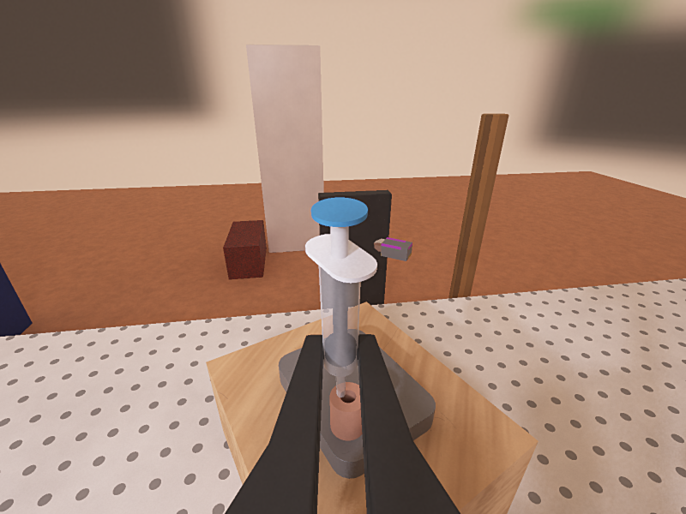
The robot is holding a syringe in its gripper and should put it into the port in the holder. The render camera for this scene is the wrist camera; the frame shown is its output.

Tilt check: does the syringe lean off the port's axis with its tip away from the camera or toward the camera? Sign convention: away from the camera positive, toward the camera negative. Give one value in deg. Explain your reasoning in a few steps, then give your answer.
Tip at (340, 393)
50 mm back along its center line: (340, 304)
If it were straight, that would be at (340, 294)
The difference has a component of 9.3 px toward the camera
At about 1.62 px/mm, that's 9.3 / 1.62 = 5.7 mm
Its top leans asin(5.7 / 50) = 7° that way, so its tip points away from the camera
So: 7

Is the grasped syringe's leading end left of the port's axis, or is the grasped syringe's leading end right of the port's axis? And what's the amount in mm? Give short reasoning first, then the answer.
Tip at (340, 393), port at (348, 396)
Gap along the axis ≈ 11.5 mm
Pushed straight in, it lands at (340, 412)
Its miss has a component of 7.1 px left
Scale that way ≈ 2.23 px/mm
Offset = 7.1 / 2.23 = 3.2 mm
So: 3.2 mm left

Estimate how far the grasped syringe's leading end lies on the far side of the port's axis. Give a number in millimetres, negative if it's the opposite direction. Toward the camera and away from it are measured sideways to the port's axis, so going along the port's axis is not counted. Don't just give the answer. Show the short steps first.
Tip at (340, 393), port at (348, 396)
Gap along the axis ≈ 11.5 mm
Pushed straight in, it lands at (340, 412)
Its miss has a component of 16.0 px toward the camera
Scale that way ≈ 1.86 px/mm
Offset = 16.0 / 1.86 = 8.6 mm
So: -8.6

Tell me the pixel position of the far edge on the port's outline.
(348, 390)

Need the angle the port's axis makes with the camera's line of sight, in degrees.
41

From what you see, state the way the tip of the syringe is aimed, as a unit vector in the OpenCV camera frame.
[0.00, 0.82, 0.57]
